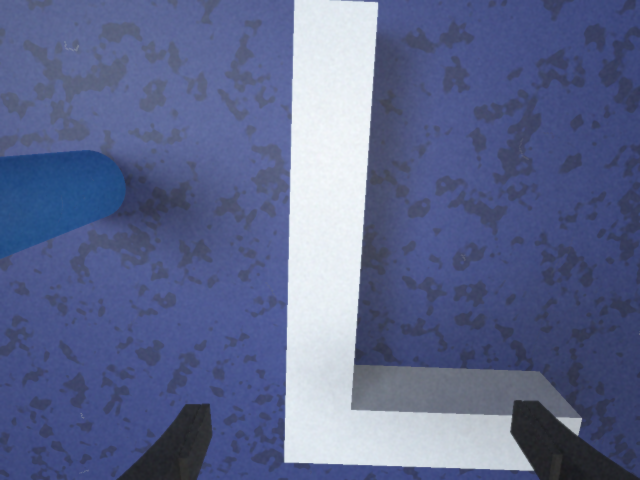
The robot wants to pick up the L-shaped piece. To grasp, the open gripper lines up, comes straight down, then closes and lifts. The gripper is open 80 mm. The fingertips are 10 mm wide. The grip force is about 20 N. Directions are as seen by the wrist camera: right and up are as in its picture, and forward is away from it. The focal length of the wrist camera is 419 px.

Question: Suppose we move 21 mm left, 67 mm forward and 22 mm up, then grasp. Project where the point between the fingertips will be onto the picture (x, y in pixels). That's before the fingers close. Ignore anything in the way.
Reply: (296, 298)

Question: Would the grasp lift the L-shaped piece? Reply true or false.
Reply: true

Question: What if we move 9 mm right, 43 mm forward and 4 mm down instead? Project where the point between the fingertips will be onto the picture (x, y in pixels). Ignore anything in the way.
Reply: (374, 378)
